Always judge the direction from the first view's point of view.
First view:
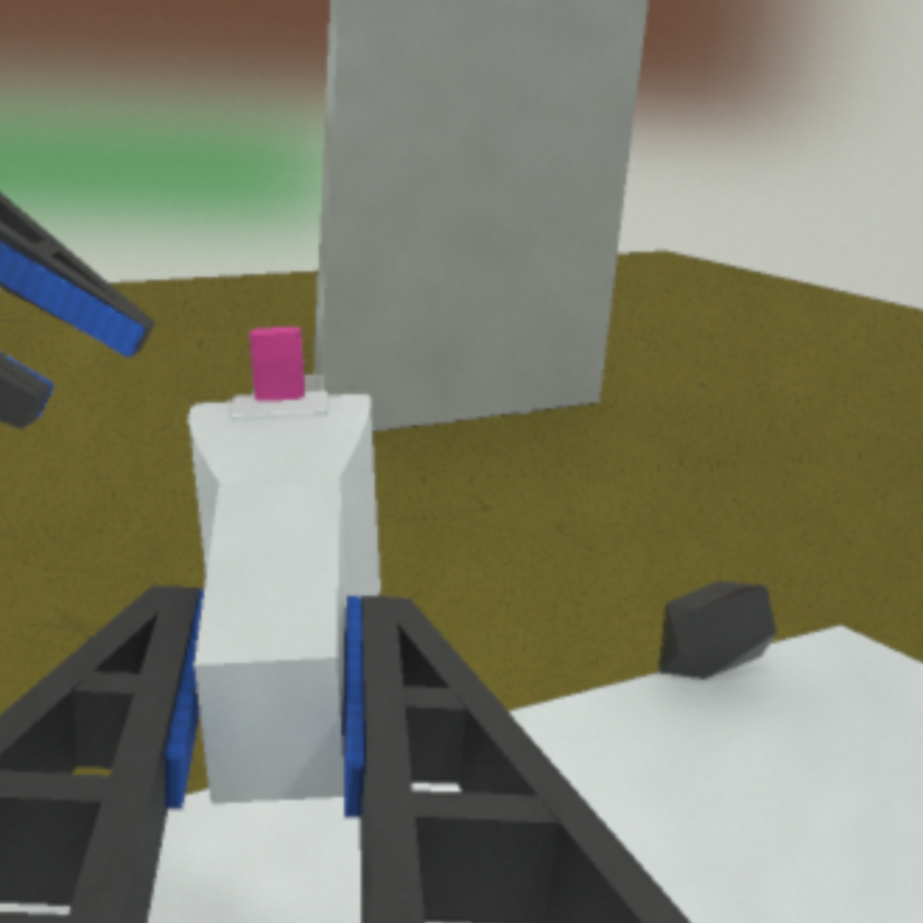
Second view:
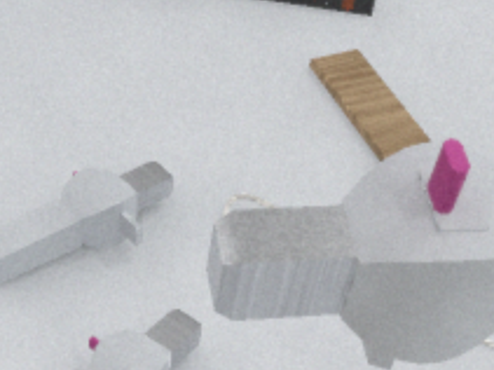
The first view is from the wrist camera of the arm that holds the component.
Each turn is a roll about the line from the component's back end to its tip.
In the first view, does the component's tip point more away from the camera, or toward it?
away
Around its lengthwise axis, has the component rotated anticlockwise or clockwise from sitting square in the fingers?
anticlockwise
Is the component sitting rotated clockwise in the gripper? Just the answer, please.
no
